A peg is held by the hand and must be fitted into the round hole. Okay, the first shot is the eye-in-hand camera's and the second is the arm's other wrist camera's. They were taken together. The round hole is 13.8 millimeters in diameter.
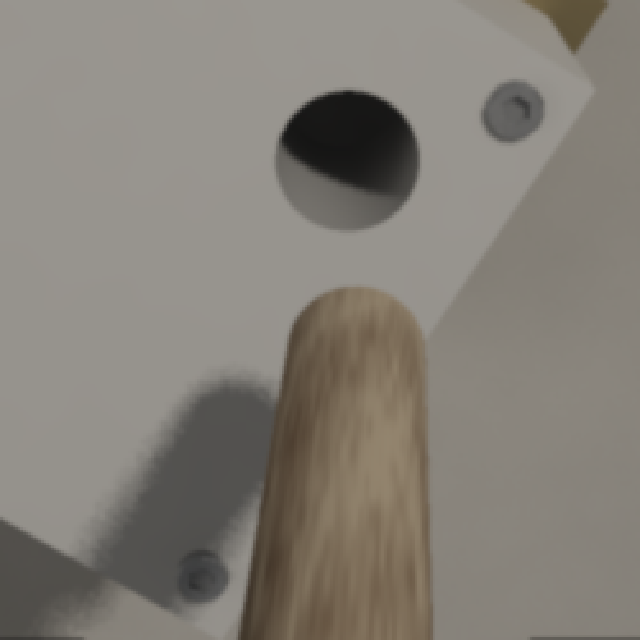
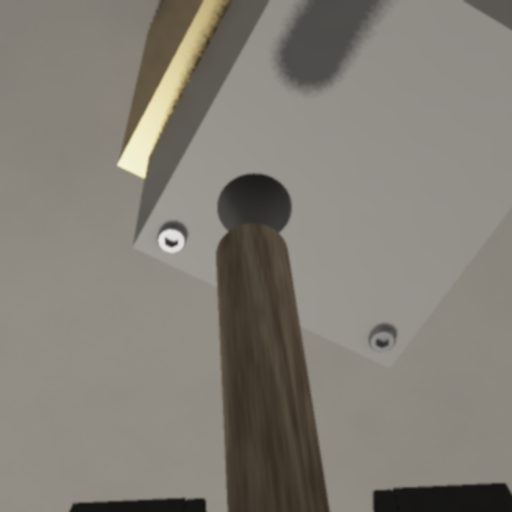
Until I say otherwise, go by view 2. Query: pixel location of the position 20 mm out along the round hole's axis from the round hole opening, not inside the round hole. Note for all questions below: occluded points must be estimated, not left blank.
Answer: [255, 261]
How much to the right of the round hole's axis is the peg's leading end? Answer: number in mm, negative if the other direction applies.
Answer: 0
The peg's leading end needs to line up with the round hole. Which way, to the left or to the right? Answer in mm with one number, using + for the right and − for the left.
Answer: 0
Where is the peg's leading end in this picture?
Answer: [252, 255]
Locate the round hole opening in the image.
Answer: [254, 207]
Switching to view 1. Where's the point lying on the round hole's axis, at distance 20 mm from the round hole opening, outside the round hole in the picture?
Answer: [352, 215]
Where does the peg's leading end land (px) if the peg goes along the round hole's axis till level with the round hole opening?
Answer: [348, 243]
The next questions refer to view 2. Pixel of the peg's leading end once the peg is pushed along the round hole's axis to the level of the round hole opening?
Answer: [251, 167]
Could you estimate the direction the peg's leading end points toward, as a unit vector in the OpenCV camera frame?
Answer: [-0.07, -0.57, 0.82]
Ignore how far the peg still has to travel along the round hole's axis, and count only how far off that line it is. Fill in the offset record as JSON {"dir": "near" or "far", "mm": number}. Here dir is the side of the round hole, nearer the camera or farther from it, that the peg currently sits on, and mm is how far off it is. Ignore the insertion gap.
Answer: {"dir": "near", "mm": 8}
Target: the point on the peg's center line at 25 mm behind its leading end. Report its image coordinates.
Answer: [261, 343]
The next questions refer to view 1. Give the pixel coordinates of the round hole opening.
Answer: [347, 161]
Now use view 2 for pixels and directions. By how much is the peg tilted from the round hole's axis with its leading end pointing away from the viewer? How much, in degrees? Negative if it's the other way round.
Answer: 1
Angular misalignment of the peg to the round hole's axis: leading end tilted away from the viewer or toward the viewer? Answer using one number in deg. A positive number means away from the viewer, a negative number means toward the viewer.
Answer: 1
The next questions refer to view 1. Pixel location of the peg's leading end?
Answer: [356, 352]
